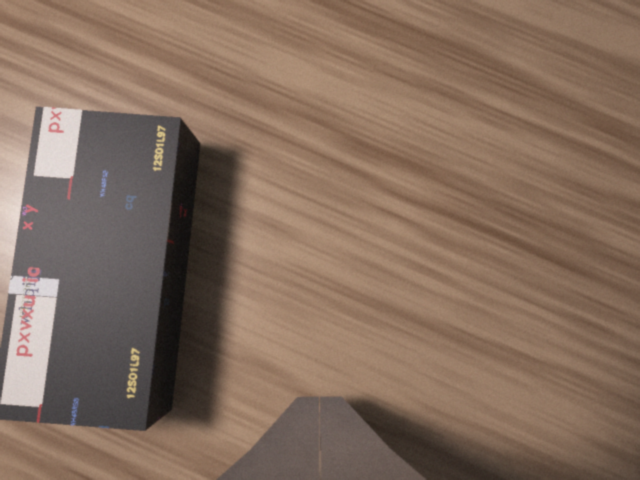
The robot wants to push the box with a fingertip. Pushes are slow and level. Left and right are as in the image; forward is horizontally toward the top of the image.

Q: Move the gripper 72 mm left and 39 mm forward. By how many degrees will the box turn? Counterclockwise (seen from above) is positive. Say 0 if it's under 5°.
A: -32
